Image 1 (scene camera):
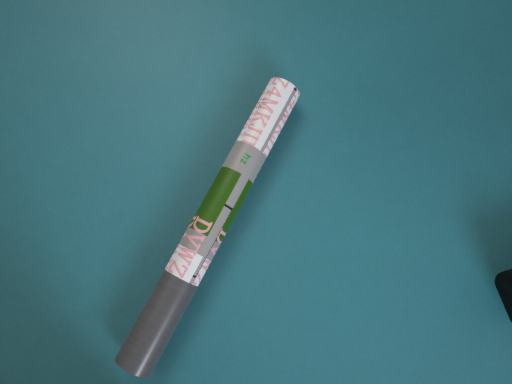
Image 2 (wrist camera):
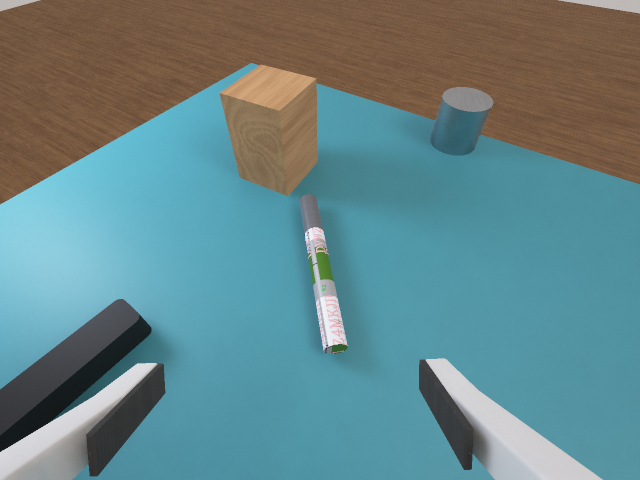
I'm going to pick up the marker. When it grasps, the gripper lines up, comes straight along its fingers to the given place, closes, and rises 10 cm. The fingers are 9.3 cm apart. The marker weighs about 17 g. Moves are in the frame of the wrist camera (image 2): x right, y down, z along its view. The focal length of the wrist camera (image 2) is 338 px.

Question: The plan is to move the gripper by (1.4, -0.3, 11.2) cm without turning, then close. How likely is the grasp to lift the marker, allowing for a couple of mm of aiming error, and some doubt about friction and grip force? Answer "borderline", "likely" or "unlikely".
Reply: borderline

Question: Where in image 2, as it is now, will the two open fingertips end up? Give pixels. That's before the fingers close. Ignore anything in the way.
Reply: (258, 307) and (391, 305)

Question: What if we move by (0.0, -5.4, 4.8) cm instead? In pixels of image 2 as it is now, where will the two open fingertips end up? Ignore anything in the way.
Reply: (208, 234) and (391, 231)

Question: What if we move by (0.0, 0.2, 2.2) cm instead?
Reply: (188, 360) and (403, 357)

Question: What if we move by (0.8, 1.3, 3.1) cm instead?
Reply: (213, 379) and (416, 376)

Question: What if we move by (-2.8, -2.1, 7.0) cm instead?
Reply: (171, 291) and (334, 289)

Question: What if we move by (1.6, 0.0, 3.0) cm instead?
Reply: (229, 351) and (434, 348)

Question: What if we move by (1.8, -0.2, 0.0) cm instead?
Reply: (215, 373) and (468, 369)

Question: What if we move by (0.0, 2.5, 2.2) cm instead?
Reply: (188, 414) and (403, 411)
